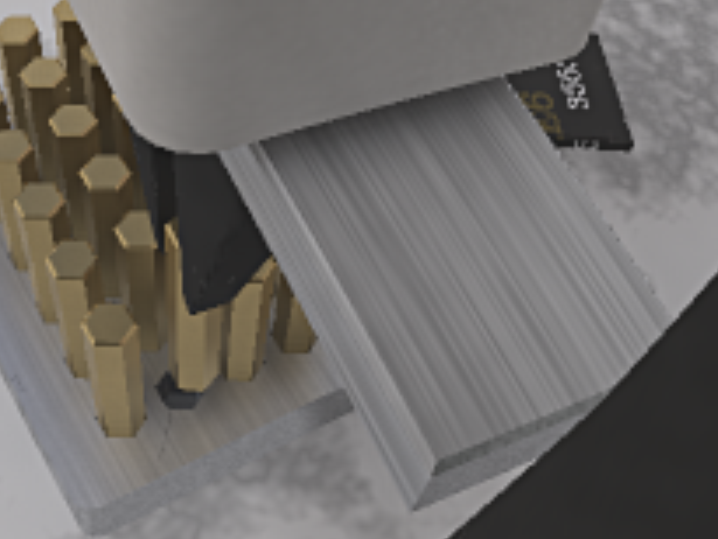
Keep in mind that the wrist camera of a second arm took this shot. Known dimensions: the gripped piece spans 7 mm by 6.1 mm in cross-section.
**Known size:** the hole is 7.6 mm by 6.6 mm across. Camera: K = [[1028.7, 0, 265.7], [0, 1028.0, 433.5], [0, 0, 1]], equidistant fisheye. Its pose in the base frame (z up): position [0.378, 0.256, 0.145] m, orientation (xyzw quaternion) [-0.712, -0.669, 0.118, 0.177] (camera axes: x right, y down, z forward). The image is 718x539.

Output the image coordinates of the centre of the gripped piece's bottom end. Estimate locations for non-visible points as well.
[193, 372]
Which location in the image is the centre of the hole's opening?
[180, 388]
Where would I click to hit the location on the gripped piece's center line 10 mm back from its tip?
[194, 337]
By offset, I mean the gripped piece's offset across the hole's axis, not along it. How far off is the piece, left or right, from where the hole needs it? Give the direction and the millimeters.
1.8 mm right
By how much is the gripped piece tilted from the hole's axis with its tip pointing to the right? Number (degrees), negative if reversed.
0
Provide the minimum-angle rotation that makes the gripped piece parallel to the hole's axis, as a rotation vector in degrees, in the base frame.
[0, 0, 0]
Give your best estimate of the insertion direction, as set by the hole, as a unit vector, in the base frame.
[0.00, 0.00, -1.00]
